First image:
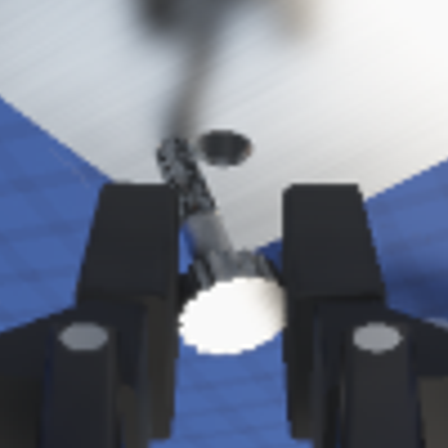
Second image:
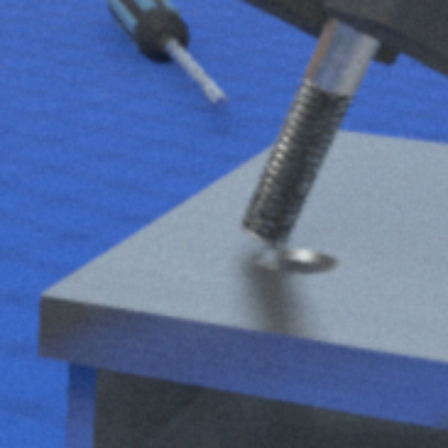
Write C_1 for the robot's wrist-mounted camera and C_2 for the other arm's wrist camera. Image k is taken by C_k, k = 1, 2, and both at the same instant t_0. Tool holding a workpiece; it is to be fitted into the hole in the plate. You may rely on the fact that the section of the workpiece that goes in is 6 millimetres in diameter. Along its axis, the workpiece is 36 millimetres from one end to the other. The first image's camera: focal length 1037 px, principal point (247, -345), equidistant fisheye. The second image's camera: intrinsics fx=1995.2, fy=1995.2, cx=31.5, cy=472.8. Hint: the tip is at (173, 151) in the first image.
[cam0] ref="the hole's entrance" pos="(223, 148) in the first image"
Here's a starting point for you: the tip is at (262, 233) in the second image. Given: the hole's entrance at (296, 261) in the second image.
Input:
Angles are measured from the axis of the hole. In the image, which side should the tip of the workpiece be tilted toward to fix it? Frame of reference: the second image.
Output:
Right

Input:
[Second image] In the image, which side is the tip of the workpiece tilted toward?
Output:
Left

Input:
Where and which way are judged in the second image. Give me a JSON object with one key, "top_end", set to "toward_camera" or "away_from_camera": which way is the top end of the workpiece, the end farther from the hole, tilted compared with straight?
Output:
{"top_end": "toward_camera"}

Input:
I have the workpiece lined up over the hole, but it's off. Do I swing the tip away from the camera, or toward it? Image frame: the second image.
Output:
Toward the camera.

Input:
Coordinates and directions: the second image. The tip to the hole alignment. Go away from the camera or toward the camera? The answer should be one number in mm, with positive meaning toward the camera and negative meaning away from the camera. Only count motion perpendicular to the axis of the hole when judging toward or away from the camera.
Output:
6.3

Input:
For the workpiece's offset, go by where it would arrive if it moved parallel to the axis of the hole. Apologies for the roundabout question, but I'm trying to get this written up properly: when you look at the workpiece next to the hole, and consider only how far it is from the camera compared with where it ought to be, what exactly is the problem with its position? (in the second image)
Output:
It's too far from the camera
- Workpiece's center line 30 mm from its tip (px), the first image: (224, 286)
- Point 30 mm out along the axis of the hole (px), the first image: (221, 314)
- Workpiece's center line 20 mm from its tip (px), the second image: (338, 65)
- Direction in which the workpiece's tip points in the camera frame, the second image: [-0.33, 0.81, 0.48]
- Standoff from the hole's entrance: 1.0 mm
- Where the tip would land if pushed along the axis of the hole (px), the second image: (262, 242)
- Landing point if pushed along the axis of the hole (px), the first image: (174, 146)

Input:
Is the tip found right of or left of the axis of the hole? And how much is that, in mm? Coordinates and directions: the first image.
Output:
Left, 7.4 mm

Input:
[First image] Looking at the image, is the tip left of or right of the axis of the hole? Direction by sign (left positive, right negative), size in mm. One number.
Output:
7.4
